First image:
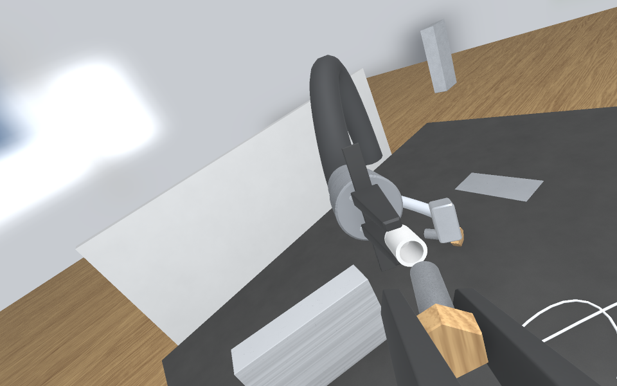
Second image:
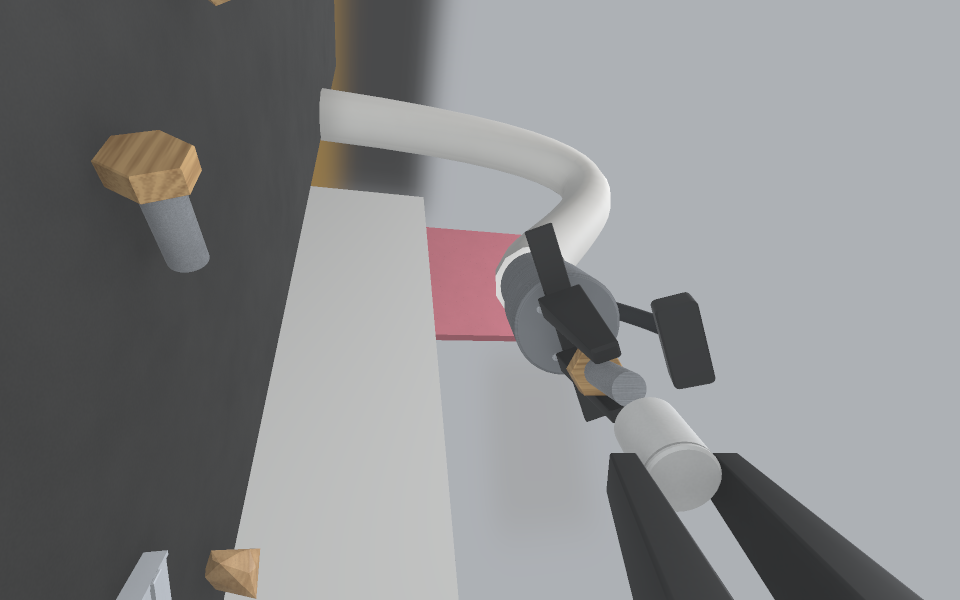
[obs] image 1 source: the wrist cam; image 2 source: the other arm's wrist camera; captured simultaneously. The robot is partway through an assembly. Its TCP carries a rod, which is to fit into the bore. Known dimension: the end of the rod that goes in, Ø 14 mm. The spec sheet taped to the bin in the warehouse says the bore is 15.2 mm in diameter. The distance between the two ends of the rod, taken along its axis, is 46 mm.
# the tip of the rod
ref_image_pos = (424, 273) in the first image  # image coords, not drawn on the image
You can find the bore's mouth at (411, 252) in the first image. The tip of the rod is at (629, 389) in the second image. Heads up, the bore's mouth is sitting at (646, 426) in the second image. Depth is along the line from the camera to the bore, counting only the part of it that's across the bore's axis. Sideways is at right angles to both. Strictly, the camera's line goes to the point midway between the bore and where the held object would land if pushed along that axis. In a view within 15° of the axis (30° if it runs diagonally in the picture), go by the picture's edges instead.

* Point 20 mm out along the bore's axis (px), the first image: (425, 267)
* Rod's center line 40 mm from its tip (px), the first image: (445, 338)
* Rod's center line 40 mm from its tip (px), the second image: (595, 370)
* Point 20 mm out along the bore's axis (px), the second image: (625, 395)
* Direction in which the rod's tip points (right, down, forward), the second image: [0.06, 0.02, -1.00]
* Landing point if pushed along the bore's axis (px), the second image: (666, 440)
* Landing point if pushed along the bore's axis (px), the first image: (400, 245)
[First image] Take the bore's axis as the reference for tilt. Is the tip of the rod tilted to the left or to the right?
The tip is tilted to the right.
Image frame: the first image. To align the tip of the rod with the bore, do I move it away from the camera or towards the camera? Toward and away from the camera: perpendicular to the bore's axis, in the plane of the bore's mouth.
Away
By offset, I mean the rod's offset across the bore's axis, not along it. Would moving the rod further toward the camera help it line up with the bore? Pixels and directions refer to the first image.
No
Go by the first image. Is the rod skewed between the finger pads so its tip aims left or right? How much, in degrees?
Right, 12.0°
